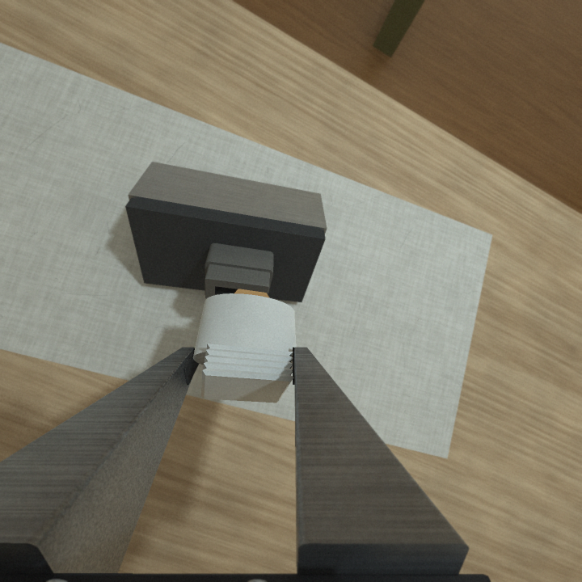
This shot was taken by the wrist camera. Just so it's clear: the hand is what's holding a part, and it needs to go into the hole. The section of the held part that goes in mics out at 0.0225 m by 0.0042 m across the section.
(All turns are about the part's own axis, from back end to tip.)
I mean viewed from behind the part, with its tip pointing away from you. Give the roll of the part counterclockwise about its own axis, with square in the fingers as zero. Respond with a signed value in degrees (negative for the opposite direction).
-15
